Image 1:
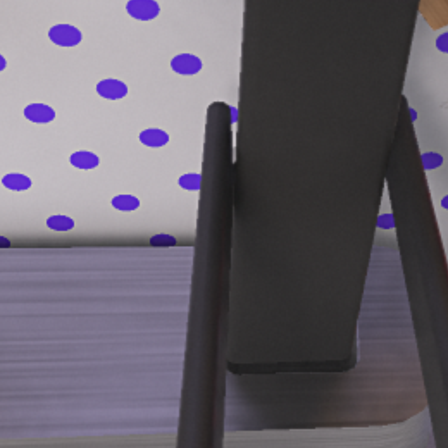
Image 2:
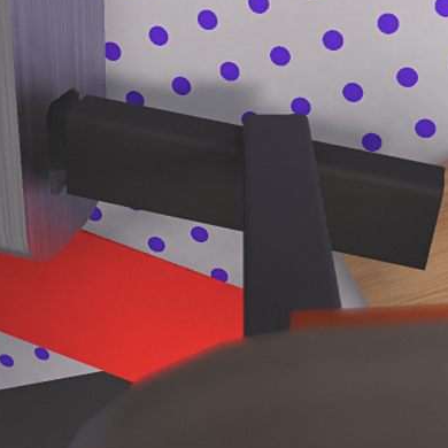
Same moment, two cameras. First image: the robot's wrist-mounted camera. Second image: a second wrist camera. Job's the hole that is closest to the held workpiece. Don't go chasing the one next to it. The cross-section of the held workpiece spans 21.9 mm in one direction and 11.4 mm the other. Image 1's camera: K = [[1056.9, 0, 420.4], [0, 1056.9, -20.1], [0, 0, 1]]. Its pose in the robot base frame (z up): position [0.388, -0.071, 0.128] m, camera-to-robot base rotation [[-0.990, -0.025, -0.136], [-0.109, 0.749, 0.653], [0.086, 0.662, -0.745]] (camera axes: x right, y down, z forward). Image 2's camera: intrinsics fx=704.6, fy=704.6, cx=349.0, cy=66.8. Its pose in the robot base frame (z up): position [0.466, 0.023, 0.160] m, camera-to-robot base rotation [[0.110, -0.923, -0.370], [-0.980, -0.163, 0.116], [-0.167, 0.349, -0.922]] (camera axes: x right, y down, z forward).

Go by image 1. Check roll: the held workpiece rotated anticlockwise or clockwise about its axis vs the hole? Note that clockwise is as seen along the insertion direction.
anticlockwise
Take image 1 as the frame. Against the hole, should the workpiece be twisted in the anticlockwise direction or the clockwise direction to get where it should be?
clockwise
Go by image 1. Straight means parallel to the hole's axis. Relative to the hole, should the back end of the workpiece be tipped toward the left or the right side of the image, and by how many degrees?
Toward the left side, 2 degrees
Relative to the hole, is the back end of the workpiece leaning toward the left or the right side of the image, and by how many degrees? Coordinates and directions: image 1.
Toward the right side, 2 degrees
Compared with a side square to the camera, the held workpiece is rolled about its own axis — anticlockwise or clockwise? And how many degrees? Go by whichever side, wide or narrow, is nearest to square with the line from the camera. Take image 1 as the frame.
8° anticlockwise
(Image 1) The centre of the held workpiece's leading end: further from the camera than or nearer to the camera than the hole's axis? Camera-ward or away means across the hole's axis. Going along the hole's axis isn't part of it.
nearer
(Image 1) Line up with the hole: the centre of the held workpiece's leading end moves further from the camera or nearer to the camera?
further
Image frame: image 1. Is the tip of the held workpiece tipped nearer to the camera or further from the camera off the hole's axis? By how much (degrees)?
2° nearer
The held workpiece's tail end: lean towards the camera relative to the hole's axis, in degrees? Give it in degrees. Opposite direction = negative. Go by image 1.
-2
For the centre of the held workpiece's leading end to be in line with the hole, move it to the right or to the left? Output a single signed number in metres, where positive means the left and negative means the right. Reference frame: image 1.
-0.0006
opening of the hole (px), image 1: (291, 338)
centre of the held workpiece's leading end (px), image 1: (288, 332)
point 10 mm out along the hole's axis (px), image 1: (293, 307)
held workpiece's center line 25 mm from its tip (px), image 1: (299, 245)
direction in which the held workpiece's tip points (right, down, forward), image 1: [-0.15, 0.77, 0.62]
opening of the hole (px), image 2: (65, 141)
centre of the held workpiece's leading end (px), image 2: (78, 144)
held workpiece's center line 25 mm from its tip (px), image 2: (183, 166)
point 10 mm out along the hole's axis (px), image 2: (105, 149)
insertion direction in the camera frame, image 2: [-0.98, -0.16, 0.12]
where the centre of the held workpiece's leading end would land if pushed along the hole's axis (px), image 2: (62, 141)
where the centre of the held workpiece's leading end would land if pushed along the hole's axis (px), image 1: (288, 344)
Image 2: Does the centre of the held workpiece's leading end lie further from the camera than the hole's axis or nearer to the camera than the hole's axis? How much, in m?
0.0013 m nearer
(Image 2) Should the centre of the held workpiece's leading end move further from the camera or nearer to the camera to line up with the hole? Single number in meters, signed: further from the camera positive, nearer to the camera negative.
0.0013
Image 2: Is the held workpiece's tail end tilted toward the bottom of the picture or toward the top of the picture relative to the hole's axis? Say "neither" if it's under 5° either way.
neither
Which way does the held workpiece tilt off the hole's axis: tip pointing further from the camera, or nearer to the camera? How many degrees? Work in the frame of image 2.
3° nearer
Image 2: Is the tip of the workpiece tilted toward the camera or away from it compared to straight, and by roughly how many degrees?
Toward the camera, 3°
